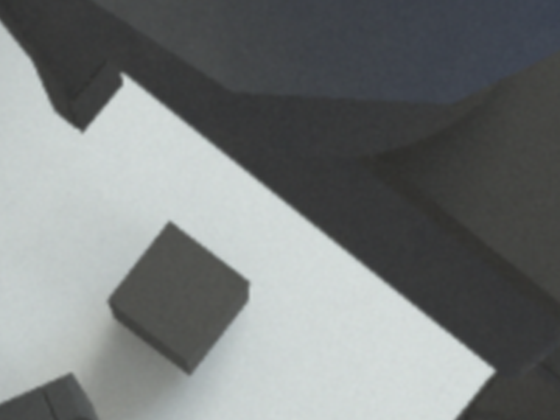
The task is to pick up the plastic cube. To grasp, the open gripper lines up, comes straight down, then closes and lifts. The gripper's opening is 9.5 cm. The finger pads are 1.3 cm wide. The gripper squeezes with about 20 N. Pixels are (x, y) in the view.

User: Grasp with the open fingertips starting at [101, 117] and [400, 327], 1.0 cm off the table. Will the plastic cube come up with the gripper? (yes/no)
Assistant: no
